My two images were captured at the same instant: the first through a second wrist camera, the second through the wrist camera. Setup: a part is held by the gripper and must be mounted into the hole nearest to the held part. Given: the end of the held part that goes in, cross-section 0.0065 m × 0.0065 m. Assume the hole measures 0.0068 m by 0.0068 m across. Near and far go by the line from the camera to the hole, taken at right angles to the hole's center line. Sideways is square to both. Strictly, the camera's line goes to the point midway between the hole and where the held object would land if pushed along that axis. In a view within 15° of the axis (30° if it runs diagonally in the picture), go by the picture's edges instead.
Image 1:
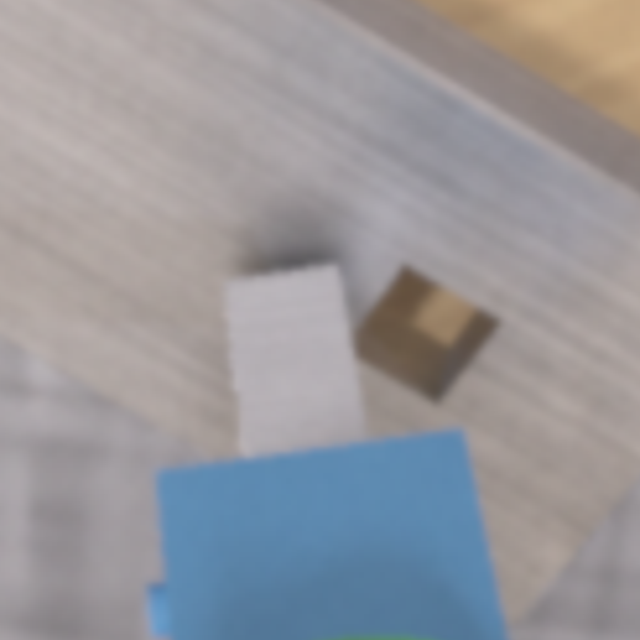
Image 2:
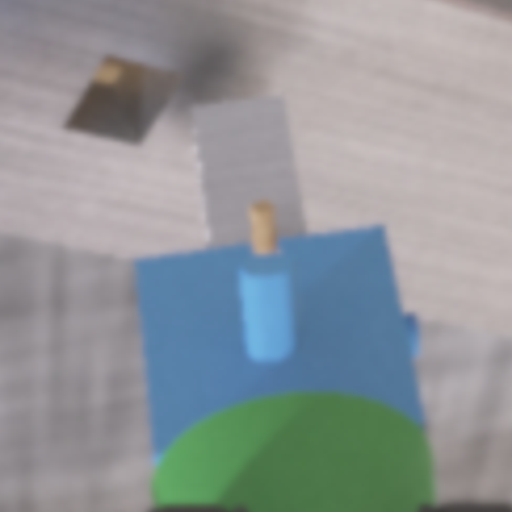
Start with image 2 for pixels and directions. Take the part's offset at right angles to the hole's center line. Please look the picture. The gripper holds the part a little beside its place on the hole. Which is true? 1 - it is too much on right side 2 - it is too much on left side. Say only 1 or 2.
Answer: 1
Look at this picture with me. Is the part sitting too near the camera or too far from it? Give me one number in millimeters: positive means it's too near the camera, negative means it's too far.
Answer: -5.0 mm
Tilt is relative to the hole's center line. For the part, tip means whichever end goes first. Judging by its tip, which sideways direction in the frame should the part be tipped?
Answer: Left
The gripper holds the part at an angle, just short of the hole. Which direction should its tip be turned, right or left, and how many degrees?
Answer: Left, 10 degrees
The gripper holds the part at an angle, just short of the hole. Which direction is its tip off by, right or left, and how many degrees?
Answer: Right, 10 degrees
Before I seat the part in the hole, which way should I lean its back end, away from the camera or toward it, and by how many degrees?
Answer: Away from the camera, by 11 degrees.
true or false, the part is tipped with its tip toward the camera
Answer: false
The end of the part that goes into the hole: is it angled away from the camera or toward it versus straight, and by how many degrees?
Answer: Away from the camera, 11°
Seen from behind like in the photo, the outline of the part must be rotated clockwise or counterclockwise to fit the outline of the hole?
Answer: clockwise
